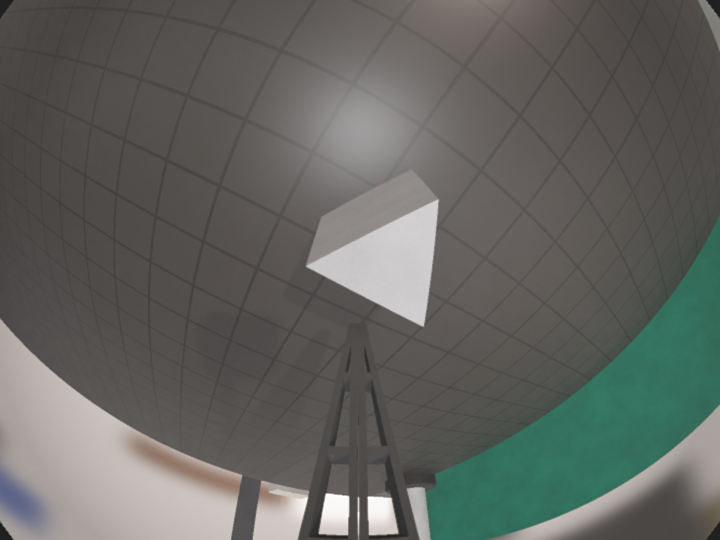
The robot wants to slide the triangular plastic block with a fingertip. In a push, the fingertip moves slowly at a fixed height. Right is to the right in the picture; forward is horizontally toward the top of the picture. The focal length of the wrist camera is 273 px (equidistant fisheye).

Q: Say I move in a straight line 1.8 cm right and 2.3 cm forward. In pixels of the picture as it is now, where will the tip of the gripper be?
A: (406, 282)

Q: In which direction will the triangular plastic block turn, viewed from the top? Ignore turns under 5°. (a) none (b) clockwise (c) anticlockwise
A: c

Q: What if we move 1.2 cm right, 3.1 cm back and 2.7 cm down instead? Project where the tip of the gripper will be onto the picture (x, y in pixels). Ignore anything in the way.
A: (378, 331)

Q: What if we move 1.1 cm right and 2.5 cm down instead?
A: (380, 291)
